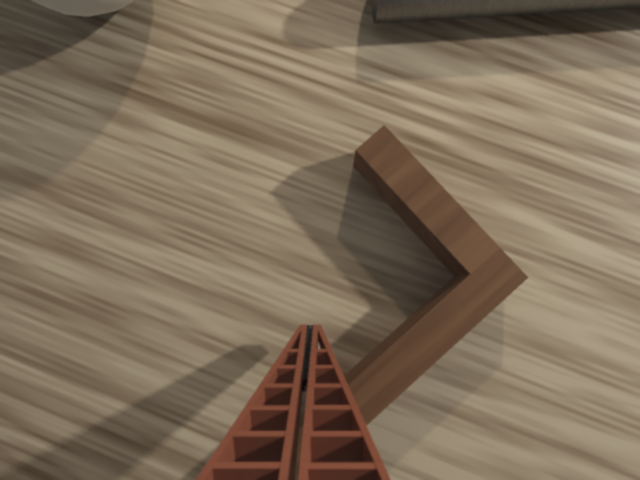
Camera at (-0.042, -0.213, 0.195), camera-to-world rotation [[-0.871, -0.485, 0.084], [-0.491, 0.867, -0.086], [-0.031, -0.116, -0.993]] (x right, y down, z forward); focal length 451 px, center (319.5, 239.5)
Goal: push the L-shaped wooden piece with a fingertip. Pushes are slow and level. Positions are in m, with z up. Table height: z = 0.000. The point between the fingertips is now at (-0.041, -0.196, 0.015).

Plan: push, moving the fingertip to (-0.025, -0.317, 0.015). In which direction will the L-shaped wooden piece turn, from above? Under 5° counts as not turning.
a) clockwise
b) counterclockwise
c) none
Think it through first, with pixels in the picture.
The push goes from (310, 330) to (419, 56).
In the picture, it goes mostly up.
The center of mass is at (402, 307).
The push's line passes left of the center of mass.
Pushing up, left of the center of mass, turns it clockwise.
Answer: a
